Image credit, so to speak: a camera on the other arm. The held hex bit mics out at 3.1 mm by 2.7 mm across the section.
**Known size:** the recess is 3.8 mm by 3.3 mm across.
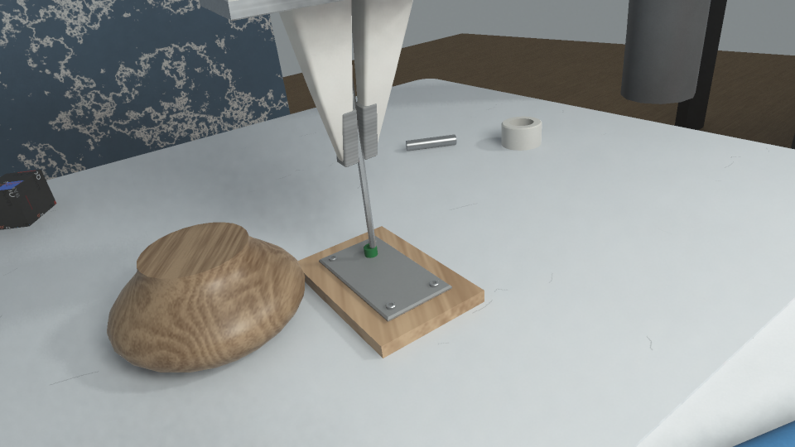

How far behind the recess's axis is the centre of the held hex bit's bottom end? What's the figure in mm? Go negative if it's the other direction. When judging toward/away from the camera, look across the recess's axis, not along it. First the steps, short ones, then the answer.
Tip at (373, 246), recess at (370, 246)
Gap along the axis ≈ 1.6 mm
Pushed straight in, it lands at (373, 249)
Its miss has a component of 4.0 px toward the viewer
Scale that way ≈ 1.05 px/mm
Offset = 4.0 / 1.05 = 3.8 mm
Answer: -3.8

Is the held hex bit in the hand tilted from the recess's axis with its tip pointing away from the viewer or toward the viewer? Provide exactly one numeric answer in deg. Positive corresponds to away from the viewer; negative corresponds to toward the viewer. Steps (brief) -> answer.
Tip at (373, 246)
50 mm back along its center line: (358, 147)
If it were straight, that would be at (358, 148)
The difference has a component of 0.7 px away from the viewer
At about 0.77 px/mm, that's 0.7 / 0.77 = 0.9 mm
Its tail end leans asin(0.9 / 50) = 1° that way, so its tip points toward the viewer
Answer: -1

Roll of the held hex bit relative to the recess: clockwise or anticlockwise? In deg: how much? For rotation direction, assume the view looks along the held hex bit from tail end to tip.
Unclear from this view: somewhere between 4° clockwise and 67° anticlockwise. A closer look or another angle would help.
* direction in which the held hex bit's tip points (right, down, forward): [0.10, 0.88, 0.45]
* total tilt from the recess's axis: 1°
